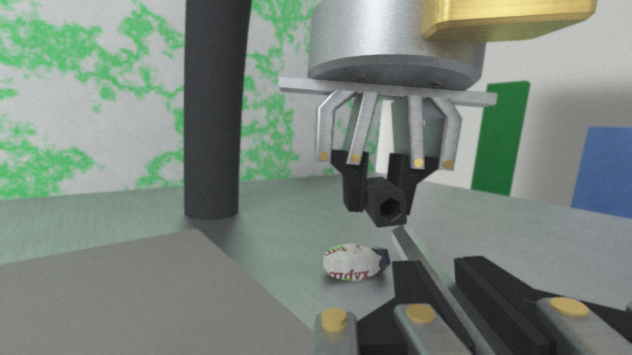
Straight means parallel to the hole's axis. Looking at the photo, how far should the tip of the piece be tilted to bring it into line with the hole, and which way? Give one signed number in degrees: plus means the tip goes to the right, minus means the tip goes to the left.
-8°
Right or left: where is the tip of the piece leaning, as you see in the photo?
right
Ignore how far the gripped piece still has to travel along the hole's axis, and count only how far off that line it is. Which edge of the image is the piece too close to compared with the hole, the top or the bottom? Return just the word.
bottom
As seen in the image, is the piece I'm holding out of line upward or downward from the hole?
downward
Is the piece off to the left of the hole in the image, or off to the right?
It's off to the right.
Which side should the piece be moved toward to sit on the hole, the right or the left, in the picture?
left
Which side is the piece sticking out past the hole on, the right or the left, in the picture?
right
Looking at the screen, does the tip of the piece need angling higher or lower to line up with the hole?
Higher
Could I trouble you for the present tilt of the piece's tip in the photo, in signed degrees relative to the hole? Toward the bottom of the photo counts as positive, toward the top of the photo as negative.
+4°
